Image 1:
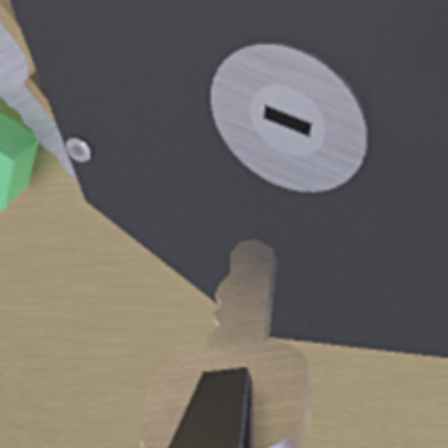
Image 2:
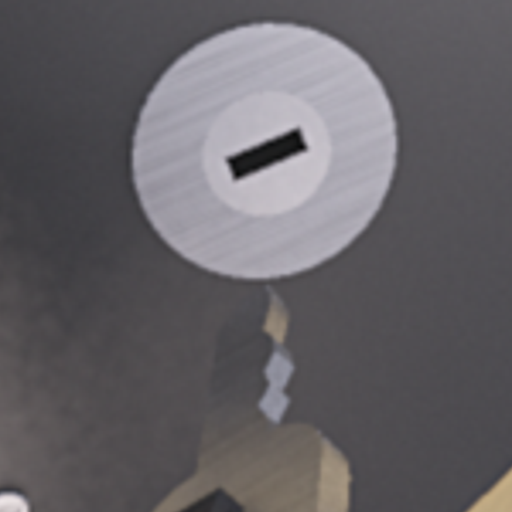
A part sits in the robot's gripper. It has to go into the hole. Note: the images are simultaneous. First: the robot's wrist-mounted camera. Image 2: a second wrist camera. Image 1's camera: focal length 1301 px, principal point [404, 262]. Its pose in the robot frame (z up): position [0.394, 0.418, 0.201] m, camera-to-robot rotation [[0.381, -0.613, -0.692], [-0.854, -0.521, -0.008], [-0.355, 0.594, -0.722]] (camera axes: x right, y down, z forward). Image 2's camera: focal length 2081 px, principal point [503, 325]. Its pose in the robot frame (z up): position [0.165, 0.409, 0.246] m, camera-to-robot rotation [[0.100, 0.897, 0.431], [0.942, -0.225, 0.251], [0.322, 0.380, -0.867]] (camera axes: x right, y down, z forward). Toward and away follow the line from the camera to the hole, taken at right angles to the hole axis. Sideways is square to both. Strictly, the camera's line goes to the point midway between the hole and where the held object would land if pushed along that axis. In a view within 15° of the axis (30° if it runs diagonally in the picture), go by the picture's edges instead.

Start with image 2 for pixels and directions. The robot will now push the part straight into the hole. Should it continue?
No. Swing the part's tail end 17 deg right and 13 deg up in the image, pivoting on its leading end. Roll it 20 deg clockwise, as seen from its tail end. Shift the part 8.0 mm right and 3.3 mm up in the image. Then guide it straight in.
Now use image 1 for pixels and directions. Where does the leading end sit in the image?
[249, 247]
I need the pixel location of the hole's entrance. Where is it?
[287, 120]
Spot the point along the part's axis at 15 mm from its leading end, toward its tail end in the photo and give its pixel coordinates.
[241, 308]
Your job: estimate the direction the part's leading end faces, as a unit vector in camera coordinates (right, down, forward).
[-0.02, -0.60, 0.80]
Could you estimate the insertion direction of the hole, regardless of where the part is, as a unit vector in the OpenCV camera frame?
[0.36, -0.59, 0.72]
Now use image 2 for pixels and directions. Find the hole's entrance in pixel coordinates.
[267, 154]
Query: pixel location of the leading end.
[263, 299]
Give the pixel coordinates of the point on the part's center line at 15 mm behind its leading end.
[250, 395]
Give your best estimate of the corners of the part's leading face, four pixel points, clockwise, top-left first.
[244, 297], [264, 284], [281, 301], [261, 313]
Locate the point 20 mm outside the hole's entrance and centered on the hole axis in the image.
[310, 213]
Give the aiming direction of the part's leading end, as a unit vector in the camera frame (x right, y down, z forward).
[-0.02, -0.60, 0.80]
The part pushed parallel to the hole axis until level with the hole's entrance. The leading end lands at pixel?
[197, 189]
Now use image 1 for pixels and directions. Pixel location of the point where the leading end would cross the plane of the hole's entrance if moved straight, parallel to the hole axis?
[333, 136]
